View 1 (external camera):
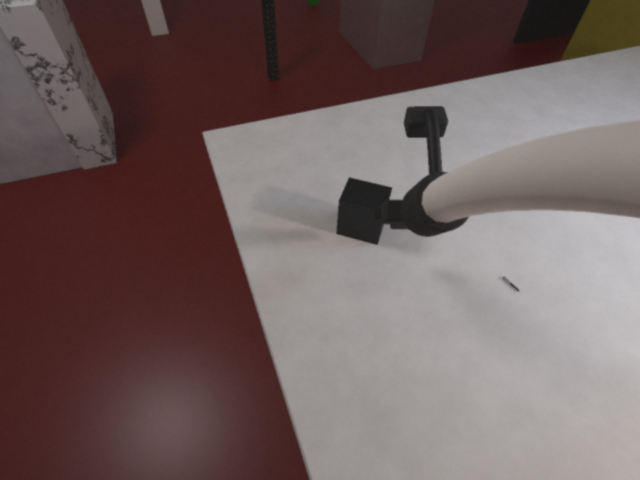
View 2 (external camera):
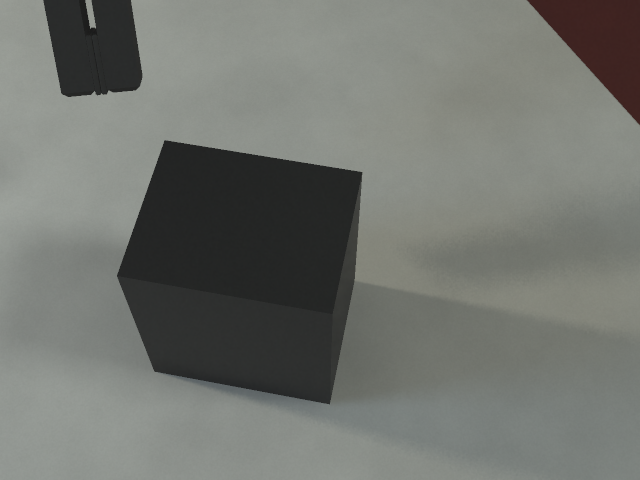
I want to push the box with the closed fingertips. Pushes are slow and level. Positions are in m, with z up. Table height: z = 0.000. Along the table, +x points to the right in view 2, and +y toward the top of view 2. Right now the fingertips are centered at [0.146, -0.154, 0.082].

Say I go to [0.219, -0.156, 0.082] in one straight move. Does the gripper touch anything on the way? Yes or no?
No
